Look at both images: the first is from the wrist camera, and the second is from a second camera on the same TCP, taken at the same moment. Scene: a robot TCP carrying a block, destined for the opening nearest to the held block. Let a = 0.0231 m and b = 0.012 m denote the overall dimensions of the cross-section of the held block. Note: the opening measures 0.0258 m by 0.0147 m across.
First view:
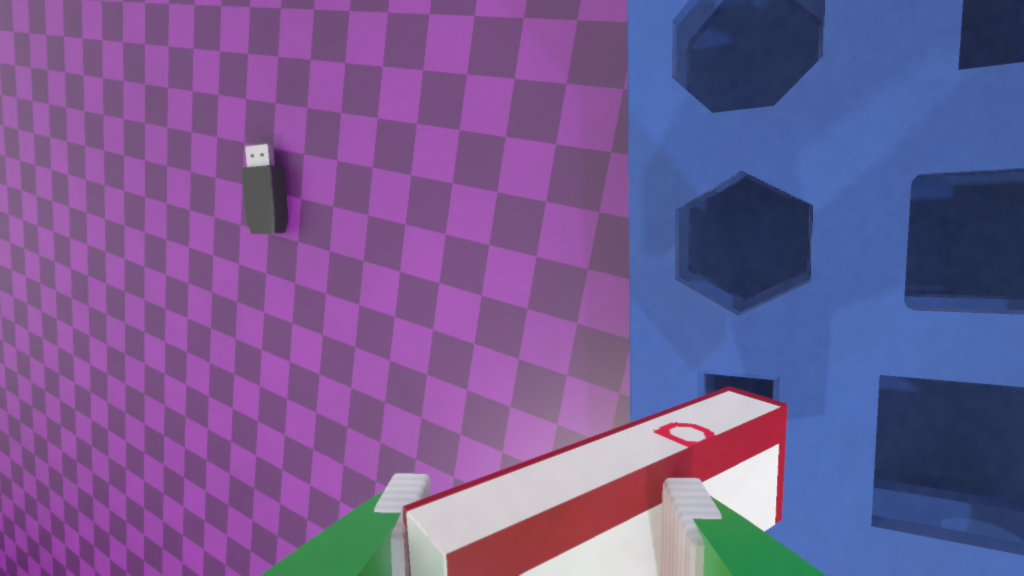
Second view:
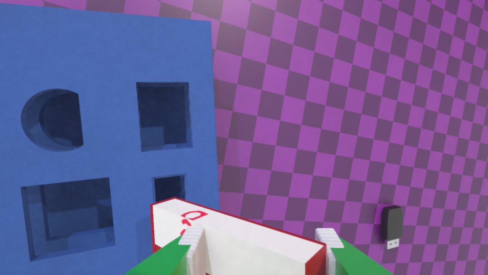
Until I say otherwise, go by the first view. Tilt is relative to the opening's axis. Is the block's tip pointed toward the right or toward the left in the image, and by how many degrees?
Toward the right, 28.3°
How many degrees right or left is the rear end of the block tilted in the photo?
28.3° left.
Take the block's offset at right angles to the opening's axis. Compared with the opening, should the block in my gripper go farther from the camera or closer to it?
It should go farther from the camera.
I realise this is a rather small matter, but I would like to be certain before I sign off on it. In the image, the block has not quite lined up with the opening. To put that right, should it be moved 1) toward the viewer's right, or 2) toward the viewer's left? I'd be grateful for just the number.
2
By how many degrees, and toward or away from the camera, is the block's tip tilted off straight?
5.5 degrees, toward the camera.
